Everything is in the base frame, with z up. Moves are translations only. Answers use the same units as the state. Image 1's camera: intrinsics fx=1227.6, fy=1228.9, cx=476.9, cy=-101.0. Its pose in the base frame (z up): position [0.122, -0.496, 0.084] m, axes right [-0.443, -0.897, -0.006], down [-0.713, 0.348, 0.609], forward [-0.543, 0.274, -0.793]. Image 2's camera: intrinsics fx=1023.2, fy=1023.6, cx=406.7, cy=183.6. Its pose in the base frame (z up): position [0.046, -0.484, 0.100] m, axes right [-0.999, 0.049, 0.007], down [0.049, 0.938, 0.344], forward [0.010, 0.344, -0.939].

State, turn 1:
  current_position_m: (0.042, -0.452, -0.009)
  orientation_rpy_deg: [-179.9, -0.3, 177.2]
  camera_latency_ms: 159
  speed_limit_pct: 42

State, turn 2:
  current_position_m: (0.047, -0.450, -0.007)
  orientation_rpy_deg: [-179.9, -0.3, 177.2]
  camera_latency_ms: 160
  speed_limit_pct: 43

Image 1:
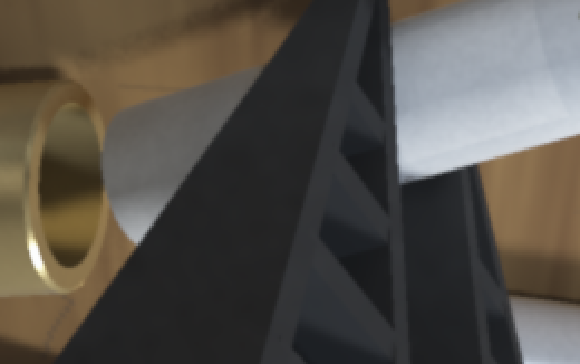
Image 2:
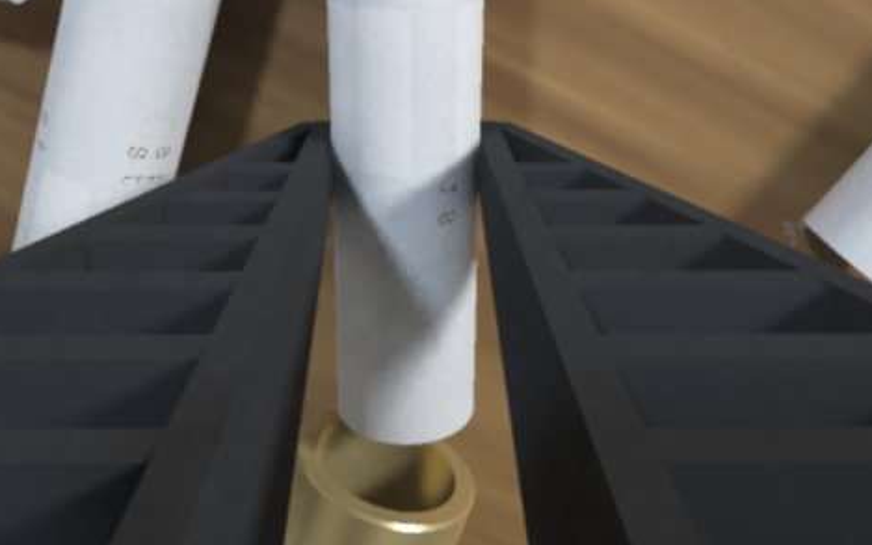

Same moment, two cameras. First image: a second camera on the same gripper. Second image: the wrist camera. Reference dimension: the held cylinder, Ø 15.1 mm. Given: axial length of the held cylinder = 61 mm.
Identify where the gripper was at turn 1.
(0.042, -0.452, -0.009)
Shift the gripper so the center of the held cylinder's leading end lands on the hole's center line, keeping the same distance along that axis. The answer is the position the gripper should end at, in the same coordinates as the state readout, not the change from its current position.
(0.047, -0.450, -0.007)
